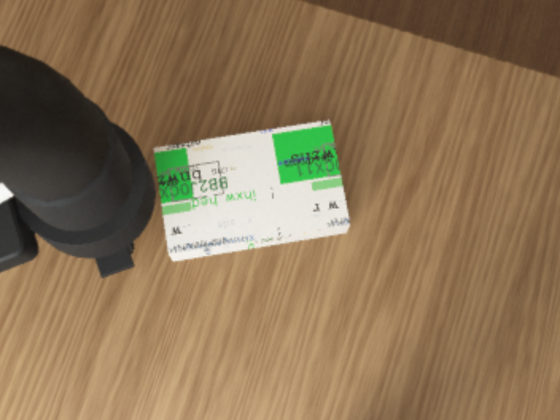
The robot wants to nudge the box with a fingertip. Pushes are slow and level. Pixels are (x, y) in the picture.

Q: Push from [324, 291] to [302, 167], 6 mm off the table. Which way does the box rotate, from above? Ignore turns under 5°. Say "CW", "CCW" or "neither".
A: CCW
